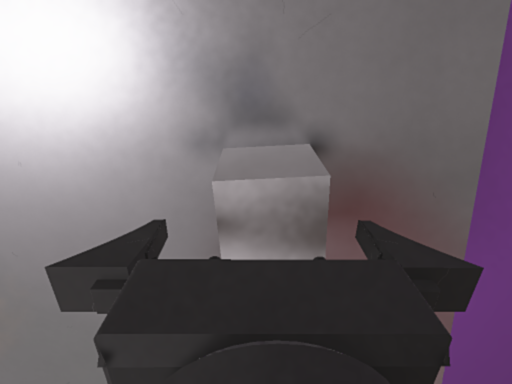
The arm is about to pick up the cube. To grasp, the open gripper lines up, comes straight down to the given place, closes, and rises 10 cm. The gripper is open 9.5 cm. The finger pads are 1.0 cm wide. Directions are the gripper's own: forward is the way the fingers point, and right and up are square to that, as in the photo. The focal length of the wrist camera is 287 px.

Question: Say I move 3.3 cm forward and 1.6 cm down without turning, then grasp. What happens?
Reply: It's held firmly, and lifts cleanly.

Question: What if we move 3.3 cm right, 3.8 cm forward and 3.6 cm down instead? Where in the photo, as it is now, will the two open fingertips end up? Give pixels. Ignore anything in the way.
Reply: (238, 244) and (378, 244)
